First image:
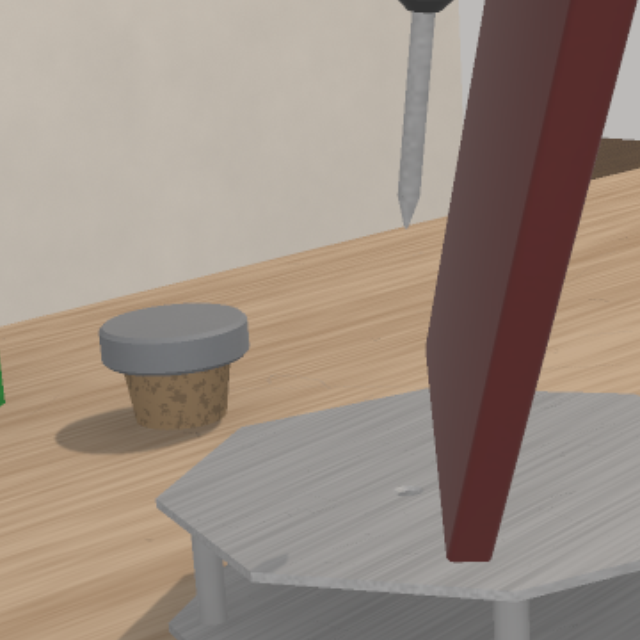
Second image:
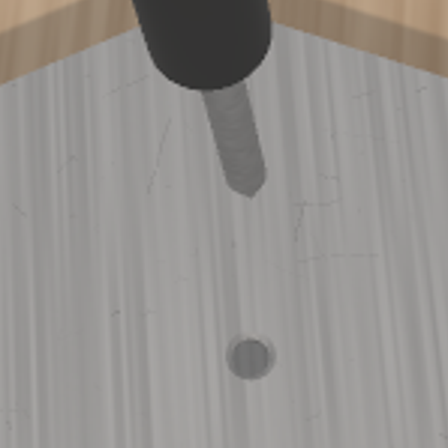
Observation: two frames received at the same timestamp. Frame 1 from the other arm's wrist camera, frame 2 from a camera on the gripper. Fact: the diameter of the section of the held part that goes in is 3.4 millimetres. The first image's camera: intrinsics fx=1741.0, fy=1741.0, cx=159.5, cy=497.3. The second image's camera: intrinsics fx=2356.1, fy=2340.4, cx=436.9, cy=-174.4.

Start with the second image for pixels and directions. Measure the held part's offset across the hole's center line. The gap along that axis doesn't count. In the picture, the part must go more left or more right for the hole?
More right
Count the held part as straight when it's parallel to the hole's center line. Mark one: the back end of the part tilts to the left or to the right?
left
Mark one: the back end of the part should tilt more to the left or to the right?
right
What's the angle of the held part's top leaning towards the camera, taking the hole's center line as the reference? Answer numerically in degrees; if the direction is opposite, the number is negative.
+2.9
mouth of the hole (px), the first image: (408, 490)
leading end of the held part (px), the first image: (406, 228)
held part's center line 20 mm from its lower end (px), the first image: (416, 96)
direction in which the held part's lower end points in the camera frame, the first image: [-0.02, 0.90, 0.43]
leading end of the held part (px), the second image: (251, 195)
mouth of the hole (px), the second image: (251, 355)
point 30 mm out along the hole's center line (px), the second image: (274, 254)
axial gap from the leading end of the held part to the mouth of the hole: 4.33 cm
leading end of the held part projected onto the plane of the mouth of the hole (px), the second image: (221, 349)
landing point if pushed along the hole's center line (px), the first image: (419, 495)
